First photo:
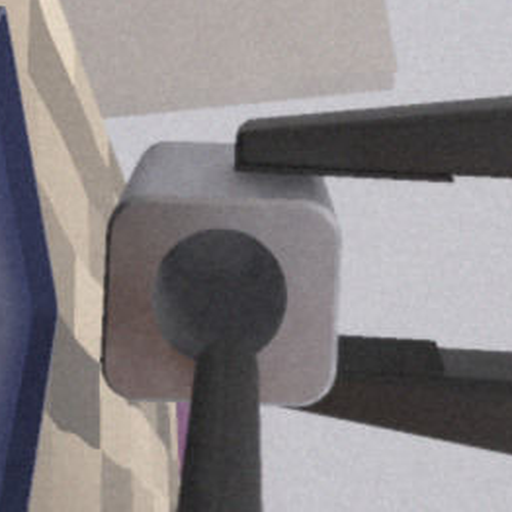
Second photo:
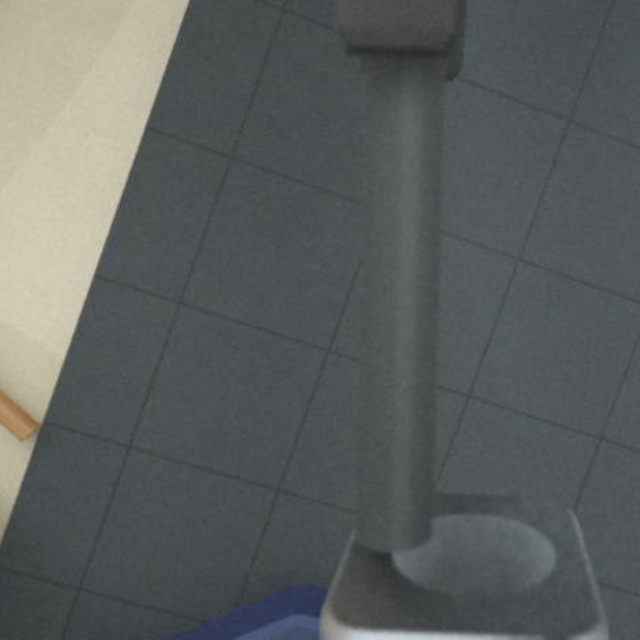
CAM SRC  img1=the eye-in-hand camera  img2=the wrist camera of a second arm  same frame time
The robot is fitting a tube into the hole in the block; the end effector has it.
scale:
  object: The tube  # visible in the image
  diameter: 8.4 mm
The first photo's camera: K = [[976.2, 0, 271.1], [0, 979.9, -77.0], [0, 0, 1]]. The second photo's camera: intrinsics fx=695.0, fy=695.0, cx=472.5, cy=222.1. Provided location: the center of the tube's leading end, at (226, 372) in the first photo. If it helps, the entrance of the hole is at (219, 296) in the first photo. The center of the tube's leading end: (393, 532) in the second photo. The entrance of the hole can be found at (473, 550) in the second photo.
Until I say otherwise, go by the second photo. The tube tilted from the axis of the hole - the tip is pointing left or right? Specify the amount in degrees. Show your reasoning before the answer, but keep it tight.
Tip at (393, 532)
50 mm back along its center line: (406, 67)
If it were straight, that would be at (407, 66)
The difference has a component of 1.2 px left
At about 9.49 px/mm, that's 1.2 / 9.49 = 0.1 mm
Its tail end leans asin(0.1 / 50) = 0° that way
So: 0 degrees
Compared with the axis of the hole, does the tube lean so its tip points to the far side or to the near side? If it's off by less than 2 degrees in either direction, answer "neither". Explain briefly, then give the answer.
If it were straight, the tube would be seen about 64° from end-on
It's seen about 64° from end-on
Its tail end leans 64 - 64 = 0°
So: neither
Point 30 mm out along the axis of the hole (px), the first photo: (210, 404)
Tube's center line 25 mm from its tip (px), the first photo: (221, 478)
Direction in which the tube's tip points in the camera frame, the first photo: [-0.02, 0.02, 1.00]
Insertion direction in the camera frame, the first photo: [-0.02, 0.02, 1.00]
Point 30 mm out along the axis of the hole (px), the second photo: (483, 279)
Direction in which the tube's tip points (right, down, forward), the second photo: [-0.03, 1.00, 0.03]
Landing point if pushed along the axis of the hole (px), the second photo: (392, 554)
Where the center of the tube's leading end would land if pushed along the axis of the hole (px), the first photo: (227, 364)
